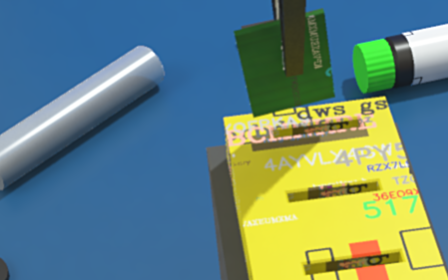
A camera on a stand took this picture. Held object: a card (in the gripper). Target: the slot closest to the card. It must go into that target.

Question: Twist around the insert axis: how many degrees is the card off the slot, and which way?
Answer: 2°, counterclockwise
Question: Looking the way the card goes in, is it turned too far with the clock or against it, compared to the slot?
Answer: Against it
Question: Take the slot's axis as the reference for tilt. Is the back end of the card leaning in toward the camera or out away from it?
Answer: toward
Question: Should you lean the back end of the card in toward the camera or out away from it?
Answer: away
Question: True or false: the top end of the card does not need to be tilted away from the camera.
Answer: False
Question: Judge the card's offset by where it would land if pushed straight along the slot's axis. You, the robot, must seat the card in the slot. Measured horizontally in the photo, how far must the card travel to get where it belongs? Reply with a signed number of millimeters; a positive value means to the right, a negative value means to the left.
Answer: +7 mm
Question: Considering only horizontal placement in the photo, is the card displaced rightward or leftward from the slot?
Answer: It's displaced leftward.
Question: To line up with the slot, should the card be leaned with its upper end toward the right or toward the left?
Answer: Its upper end should be leaned toward the right.
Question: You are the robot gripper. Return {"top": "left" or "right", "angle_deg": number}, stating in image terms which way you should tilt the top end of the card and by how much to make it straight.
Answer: {"top": "right", "angle_deg": 6}
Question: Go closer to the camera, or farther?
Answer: Farther.
